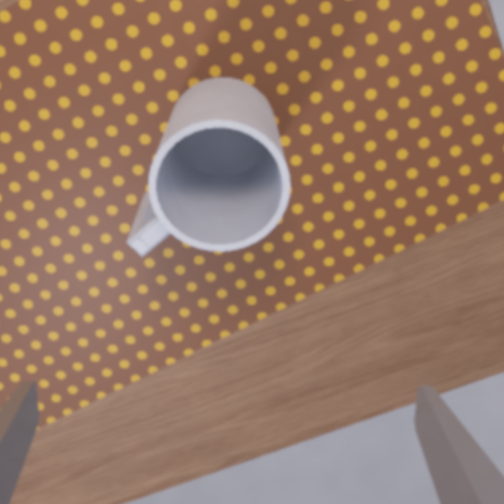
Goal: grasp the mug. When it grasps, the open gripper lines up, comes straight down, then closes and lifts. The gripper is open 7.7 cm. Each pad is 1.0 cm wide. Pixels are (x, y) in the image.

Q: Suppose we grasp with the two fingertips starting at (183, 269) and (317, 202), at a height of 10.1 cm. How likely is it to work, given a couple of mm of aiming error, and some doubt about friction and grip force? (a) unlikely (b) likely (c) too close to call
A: a
